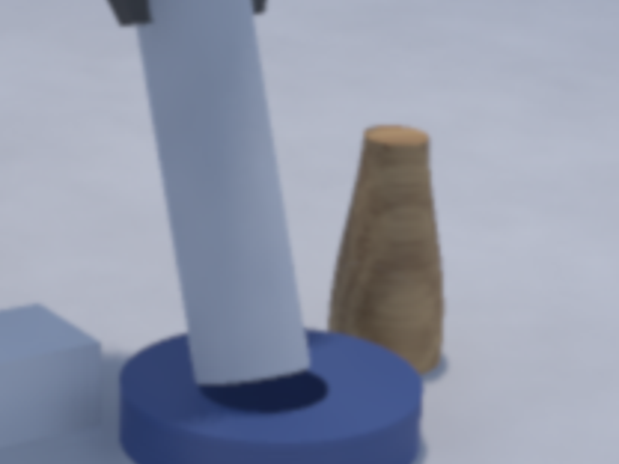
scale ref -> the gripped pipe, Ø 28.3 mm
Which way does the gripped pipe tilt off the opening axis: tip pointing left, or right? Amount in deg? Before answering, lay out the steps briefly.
Tip at (253, 373)
50 mm back along its center line: (220, 176)
If it were straight, that would be at (259, 185)
The difference has a component of 39.3 px left
At about 4.19 px/mm, that's 39.3 / 4.19 = 9.4 mm
Its top leans asin(9.4 / 50) = 11° that way, so its tip points right
Answer: 11° right

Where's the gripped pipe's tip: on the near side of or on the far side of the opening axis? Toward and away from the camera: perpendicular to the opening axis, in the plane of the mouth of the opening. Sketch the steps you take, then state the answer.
Tip at (253, 373), opening at (264, 387)
Gap along the axis ≈ 5.0 mm
Pushed straight in, it lands at (252, 391)
Its miss has a component of 4.7 px to the near side
Scale that way ≈ 1.57 px/mm
Offset = 4.7 / 1.57 = 3.0 mm
Answer: near side

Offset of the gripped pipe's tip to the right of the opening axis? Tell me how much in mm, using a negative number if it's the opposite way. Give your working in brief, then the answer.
Tip at (253, 373), opening at (264, 387)
Gap along the axis ≈ 5.0 mm
Pushed straight in, it lands at (252, 391)
Its miss has a component of 11.4 px left
Scale that way ≈ 4.06 px/mm
Offset = 11.4 / 4.06 = 2.8 mm
Answer: -2.8

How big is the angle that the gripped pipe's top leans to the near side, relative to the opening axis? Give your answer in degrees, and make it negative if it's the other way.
-17

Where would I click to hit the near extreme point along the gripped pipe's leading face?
(249, 380)

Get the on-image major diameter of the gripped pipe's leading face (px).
115

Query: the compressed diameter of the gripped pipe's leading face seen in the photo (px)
12

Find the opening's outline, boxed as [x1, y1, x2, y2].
[198, 362, 328, 413]

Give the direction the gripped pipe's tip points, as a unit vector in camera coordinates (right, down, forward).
[0.12, 0.98, 0.17]

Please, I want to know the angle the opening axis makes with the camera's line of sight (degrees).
66

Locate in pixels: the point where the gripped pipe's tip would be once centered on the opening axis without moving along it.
(264, 369)
